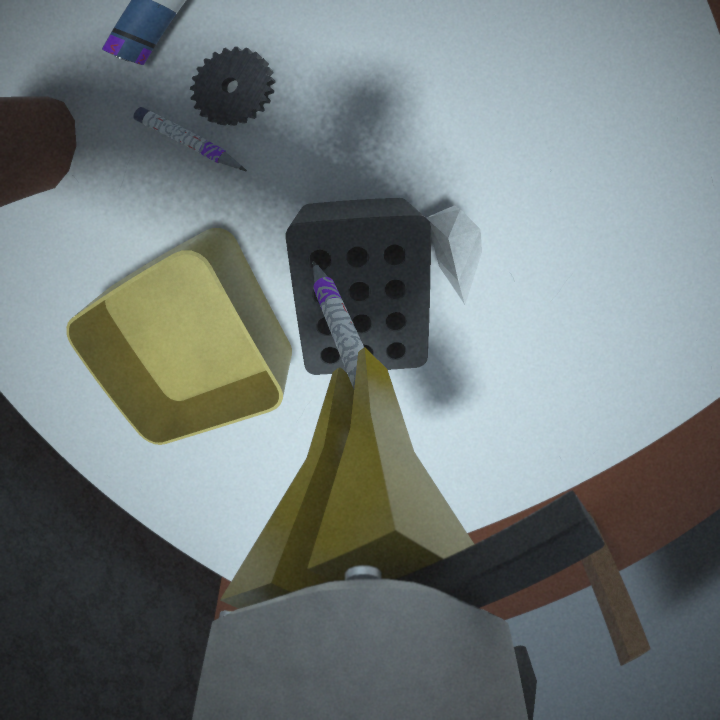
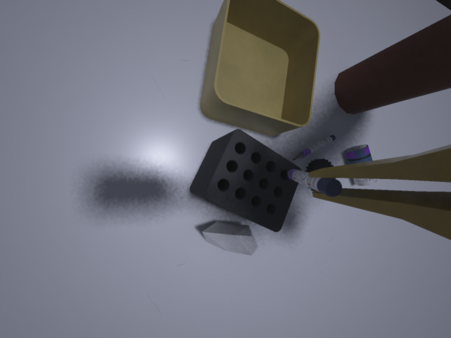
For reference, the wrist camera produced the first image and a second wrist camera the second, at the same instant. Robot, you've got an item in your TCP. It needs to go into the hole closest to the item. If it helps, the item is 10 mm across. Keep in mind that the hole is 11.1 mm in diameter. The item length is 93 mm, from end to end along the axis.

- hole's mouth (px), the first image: (319,260)
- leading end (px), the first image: (313,261)
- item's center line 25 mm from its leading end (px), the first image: (326,292)
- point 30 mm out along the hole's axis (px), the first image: (315,280)
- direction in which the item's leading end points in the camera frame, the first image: [-0.33, -0.74, 0.58]
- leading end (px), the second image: (287,172)
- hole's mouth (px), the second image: (285,174)
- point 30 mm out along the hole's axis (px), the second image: (307,175)
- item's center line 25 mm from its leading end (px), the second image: (294,174)
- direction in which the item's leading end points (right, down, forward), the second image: [0.06, -0.08, 1.00]
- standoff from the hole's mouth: 0.0015 m
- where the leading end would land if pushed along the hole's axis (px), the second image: (286,172)
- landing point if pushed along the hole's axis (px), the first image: (313,261)
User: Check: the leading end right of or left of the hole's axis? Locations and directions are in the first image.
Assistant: left
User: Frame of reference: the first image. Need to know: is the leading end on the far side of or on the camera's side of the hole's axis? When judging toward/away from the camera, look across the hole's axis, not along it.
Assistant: far side
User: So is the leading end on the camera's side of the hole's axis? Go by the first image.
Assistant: no
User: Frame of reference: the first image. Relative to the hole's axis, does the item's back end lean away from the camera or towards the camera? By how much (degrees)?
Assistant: 15 degrees away
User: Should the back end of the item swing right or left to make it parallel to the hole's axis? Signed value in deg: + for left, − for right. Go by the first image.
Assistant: 21
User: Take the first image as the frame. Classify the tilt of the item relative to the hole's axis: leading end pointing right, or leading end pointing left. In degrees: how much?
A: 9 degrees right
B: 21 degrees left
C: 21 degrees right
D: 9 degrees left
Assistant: B
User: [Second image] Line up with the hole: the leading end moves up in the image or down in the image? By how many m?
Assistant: 0.0028 m down
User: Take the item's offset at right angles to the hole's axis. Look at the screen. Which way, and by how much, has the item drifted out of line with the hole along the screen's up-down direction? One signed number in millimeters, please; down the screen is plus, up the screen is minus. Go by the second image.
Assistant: -2.8 mm
